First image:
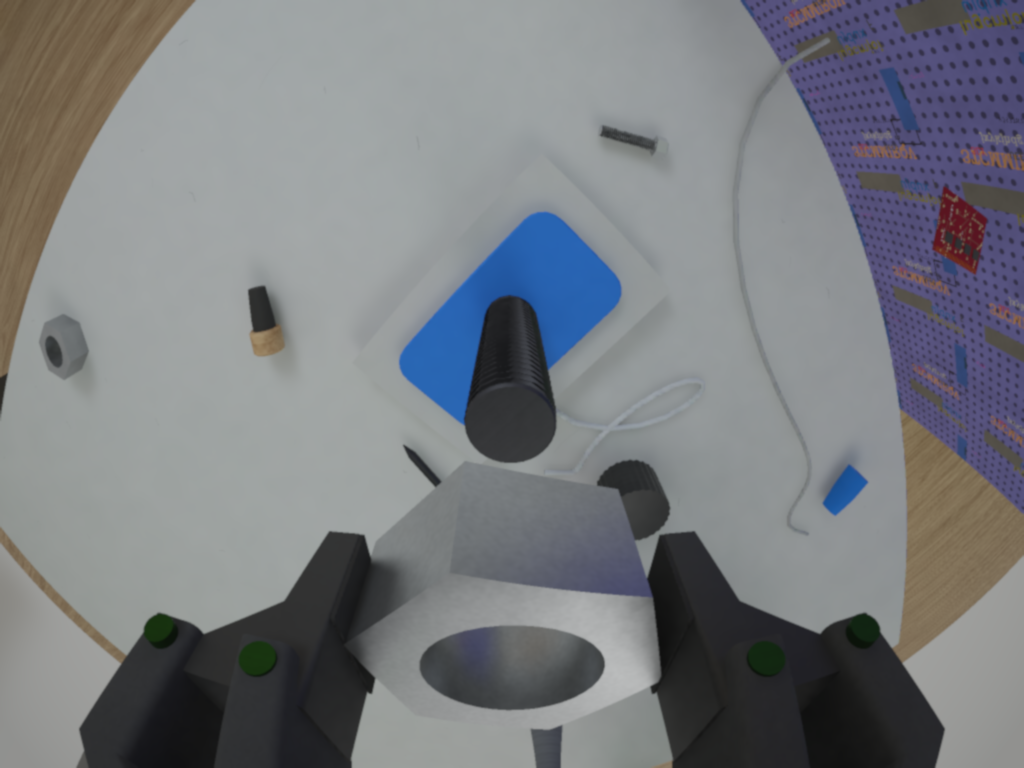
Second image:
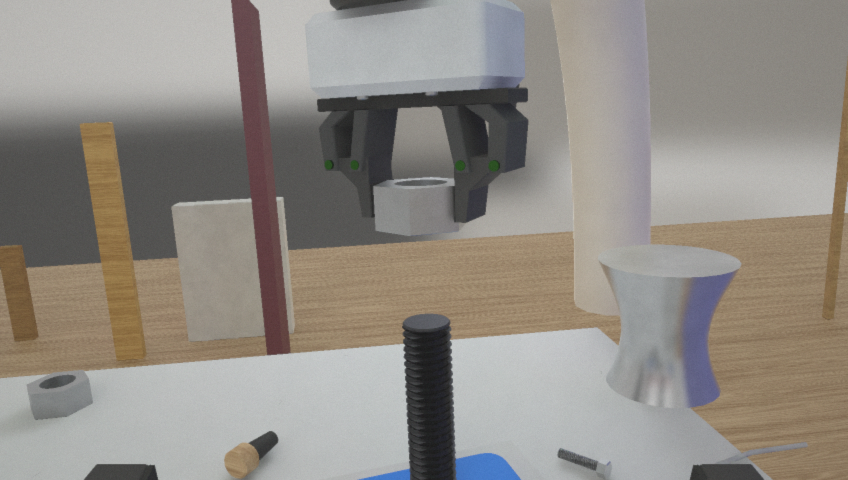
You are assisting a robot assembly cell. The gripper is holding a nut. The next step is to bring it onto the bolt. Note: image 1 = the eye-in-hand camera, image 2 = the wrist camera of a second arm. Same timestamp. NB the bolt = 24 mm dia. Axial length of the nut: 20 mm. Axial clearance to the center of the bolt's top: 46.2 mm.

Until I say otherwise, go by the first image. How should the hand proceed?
It's lined up and straight, so guide it straight on.
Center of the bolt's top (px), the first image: (510, 426)
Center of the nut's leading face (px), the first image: (511, 566)
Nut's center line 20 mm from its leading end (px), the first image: (512, 672)
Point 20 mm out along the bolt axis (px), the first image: (510, 473)
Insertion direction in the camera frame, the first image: [0.00, -0.41, 0.91]
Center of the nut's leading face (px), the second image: (422, 226)
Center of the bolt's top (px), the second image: (426, 321)
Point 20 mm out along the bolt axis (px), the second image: (424, 280)
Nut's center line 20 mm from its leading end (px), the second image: (420, 183)
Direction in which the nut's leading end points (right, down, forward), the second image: [0.04, 0.98, 0.21]
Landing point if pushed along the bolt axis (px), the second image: (426, 321)
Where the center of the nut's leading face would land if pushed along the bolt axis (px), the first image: (510, 426)
